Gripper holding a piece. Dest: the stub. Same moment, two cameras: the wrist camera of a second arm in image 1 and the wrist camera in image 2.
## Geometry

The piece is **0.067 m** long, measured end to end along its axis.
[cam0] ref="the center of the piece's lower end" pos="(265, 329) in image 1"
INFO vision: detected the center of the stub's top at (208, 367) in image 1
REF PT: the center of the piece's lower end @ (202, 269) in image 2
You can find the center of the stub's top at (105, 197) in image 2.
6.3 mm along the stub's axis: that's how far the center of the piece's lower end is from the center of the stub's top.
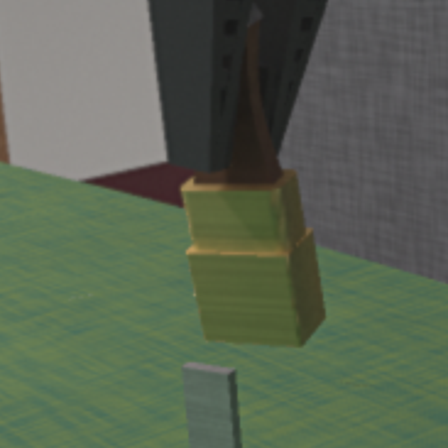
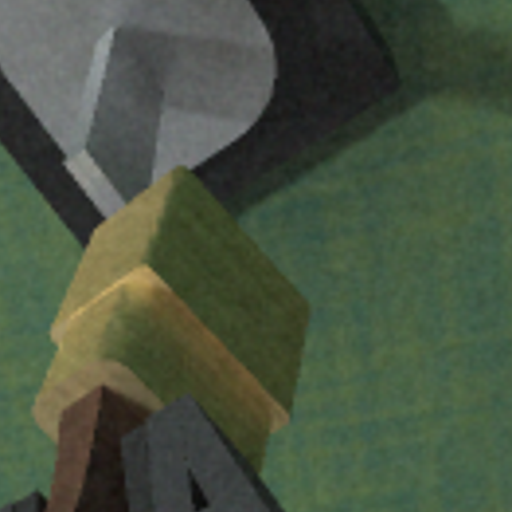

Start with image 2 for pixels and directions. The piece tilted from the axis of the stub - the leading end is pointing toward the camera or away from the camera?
Toward

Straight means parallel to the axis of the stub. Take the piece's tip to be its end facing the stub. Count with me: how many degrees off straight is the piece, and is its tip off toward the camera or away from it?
6 degrees, toward the camera.

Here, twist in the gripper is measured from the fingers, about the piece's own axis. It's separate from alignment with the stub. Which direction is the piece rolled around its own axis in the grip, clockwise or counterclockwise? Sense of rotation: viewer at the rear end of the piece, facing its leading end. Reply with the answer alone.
Counterclockwise

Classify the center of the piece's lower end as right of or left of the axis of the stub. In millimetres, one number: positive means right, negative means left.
+9.8

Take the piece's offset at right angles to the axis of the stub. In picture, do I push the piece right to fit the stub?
No

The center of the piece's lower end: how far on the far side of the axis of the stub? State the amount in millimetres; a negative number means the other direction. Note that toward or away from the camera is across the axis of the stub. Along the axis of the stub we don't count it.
+3.1

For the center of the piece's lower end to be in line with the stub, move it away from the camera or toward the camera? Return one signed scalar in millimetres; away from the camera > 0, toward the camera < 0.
-3.1

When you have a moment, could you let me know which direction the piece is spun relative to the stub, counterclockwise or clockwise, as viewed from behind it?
Counterclockwise

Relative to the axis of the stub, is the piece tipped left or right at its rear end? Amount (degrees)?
Left, 7°

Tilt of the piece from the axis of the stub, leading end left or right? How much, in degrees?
Right, 7°
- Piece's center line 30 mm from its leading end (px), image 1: (235, 163)
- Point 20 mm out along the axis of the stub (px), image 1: (198, 255)
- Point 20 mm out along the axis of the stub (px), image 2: (84, 299)
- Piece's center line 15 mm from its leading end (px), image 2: (172, 365)
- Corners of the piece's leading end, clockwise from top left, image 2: (90, 230), (182, 159), (315, 308), (220, 367)
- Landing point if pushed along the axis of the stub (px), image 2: (204, 238)
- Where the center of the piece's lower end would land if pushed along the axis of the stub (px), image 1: (267, 364)

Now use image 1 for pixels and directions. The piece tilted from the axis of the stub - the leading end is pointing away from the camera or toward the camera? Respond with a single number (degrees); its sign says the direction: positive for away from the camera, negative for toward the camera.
+7

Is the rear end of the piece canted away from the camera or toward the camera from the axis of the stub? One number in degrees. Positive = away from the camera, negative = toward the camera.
-7
